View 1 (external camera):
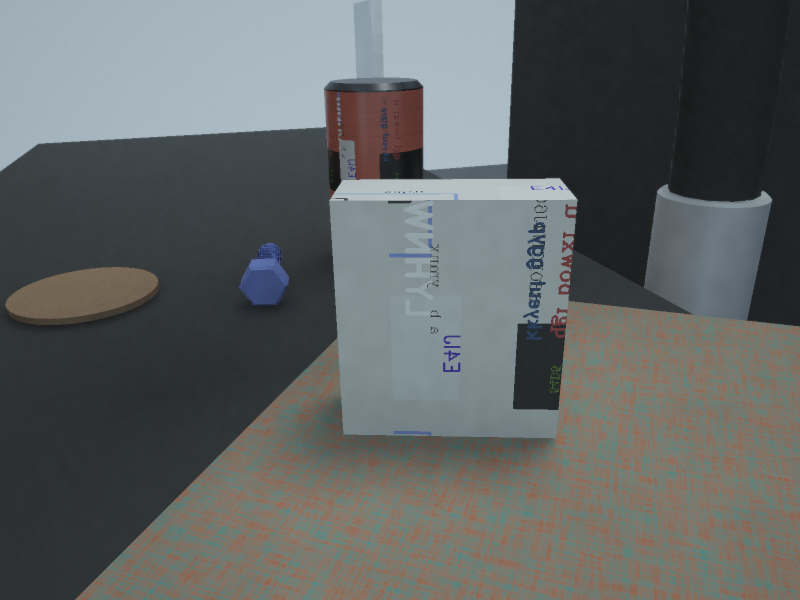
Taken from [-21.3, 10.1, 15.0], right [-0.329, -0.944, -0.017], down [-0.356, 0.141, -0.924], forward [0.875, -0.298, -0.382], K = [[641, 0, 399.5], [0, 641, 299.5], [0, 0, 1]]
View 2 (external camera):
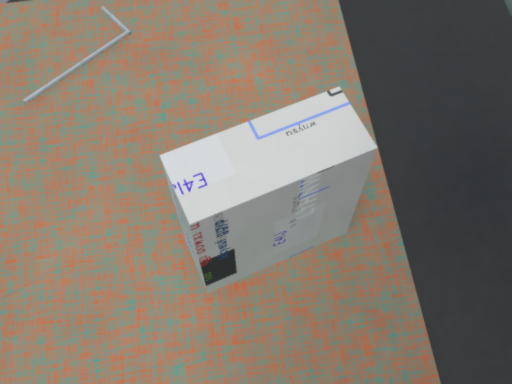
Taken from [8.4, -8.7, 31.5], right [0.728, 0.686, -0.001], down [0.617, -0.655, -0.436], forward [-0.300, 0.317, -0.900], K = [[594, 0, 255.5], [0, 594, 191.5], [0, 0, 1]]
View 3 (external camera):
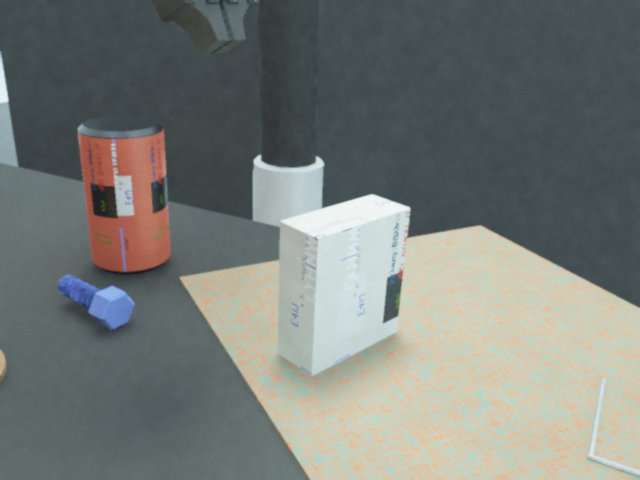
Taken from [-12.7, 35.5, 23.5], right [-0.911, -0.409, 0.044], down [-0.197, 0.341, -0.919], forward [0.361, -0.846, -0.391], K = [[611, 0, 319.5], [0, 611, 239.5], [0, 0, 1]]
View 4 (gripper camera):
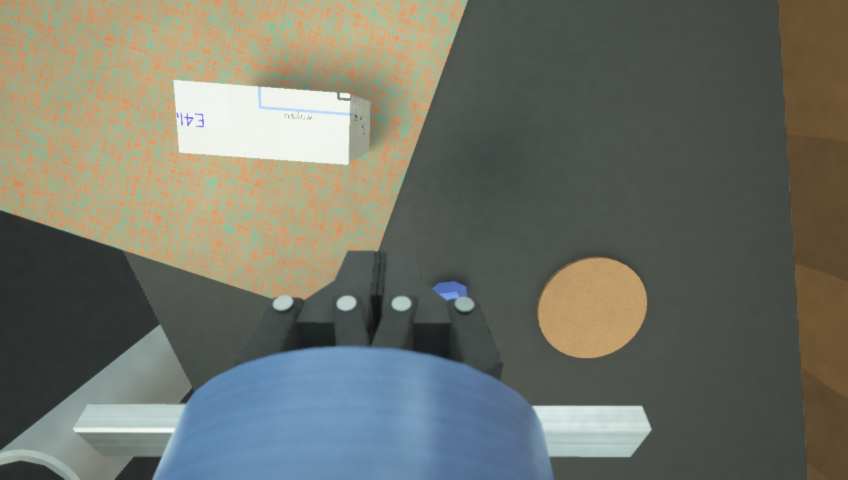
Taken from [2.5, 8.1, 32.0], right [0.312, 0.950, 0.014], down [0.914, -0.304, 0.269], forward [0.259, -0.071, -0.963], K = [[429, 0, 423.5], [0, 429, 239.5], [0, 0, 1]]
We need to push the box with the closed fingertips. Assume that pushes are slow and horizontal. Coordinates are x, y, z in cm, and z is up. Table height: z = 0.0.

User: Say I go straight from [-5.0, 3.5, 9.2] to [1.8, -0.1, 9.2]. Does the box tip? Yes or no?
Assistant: Yes
